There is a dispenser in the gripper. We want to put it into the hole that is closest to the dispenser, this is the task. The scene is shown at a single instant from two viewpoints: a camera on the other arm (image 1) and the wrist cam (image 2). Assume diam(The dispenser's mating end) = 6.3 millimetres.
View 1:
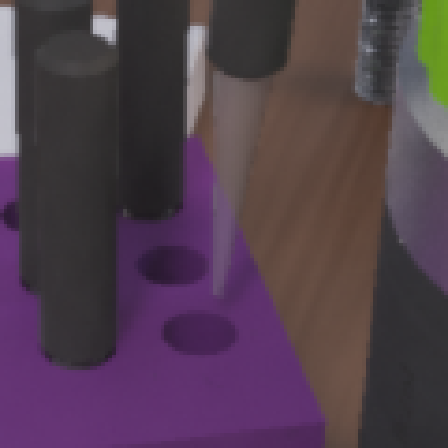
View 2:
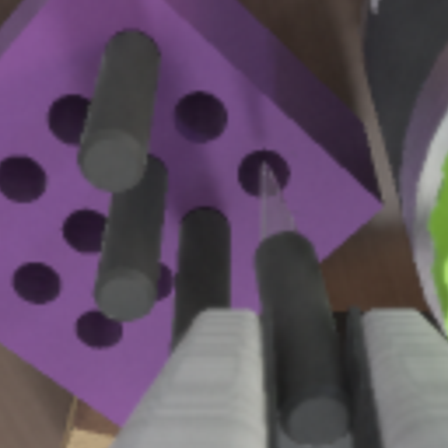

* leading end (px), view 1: (217, 293)
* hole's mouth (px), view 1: (199, 333)
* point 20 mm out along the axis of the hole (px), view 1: (206, 179)
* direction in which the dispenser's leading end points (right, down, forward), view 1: [-0.05, 0.73, 0.69]
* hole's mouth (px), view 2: (263, 174)
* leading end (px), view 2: (265, 166)
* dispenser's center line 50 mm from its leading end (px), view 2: (302, 340)
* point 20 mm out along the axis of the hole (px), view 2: (266, 234)
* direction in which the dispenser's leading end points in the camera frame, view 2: [-0.06, -0.59, 0.81]
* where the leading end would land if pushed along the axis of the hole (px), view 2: (264, 156)
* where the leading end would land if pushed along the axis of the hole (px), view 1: (216, 320)
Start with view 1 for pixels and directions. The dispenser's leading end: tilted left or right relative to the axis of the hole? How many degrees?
left, 4°
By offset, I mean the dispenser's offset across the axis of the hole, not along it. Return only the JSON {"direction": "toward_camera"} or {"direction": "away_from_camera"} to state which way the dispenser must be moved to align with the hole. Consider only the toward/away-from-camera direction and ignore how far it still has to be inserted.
{"direction": "toward_camera"}
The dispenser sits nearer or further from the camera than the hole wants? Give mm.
Further, 2.6 mm.
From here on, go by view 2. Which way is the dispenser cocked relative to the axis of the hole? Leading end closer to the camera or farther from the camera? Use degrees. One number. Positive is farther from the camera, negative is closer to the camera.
1
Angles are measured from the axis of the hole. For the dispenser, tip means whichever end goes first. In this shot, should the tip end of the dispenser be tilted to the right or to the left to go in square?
It should be tilted to the right.
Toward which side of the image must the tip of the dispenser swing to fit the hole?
Right
